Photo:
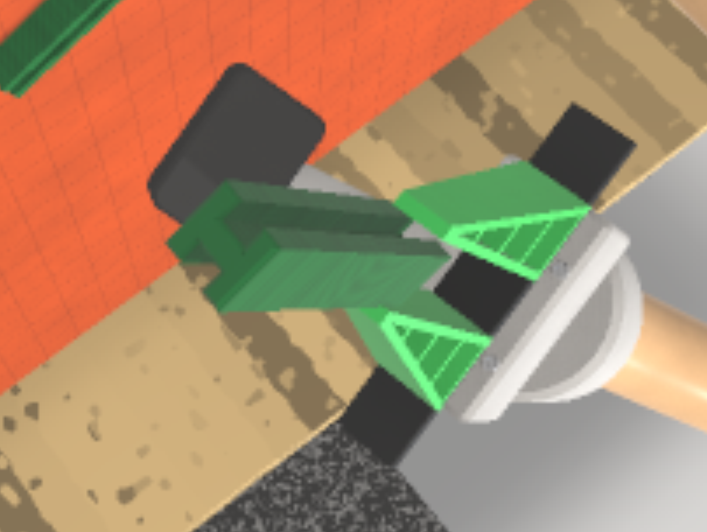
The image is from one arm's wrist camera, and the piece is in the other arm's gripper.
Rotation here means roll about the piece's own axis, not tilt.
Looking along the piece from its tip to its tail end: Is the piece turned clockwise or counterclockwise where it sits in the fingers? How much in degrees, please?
12.0° clockwise
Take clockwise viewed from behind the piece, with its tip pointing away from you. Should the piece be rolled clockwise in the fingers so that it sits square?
yes
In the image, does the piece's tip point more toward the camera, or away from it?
toward
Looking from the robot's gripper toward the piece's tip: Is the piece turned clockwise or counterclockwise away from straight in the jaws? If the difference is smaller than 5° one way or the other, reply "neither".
counterclockwise
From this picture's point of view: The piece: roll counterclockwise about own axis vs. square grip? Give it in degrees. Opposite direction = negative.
-12.0
